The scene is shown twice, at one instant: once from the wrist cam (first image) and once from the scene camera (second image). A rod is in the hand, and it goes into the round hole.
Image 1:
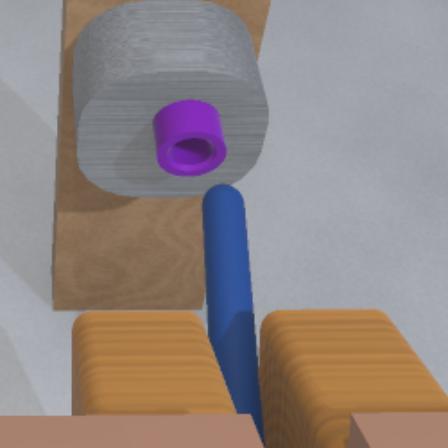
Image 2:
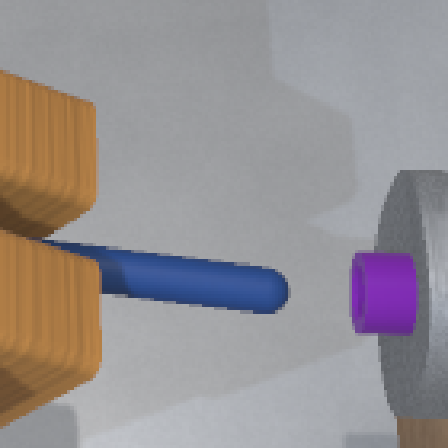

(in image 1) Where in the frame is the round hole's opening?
(191, 154)

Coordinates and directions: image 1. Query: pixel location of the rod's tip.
(222, 188)

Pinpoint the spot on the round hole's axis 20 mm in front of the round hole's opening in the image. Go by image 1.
(214, 292)

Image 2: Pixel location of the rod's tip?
(288, 293)

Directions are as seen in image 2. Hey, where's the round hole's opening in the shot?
(357, 292)

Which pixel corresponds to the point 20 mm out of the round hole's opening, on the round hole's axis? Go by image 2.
(172, 285)

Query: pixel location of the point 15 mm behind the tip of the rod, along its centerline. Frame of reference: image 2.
(147, 275)

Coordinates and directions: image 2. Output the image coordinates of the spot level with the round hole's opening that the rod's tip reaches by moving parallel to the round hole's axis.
(366, 296)

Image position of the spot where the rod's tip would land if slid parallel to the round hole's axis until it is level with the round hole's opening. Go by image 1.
(212, 136)

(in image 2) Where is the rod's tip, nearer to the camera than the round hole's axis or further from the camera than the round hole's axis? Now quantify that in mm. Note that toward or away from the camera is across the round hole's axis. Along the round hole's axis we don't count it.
nearer, 4.2 mm

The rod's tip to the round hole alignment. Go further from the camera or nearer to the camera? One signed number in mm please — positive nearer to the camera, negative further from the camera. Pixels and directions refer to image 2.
-4.2

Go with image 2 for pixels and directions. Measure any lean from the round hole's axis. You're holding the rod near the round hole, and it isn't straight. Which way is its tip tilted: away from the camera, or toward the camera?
toward

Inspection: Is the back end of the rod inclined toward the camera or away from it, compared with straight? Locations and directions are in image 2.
The back end is inclined 3° away from the camera.

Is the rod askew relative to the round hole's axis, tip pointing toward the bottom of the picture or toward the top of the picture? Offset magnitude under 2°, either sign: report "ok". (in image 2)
down

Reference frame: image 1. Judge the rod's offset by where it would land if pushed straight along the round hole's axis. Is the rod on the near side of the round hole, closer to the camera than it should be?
Yes

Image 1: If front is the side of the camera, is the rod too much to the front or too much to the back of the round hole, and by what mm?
Too much to the front, 3.0 mm.
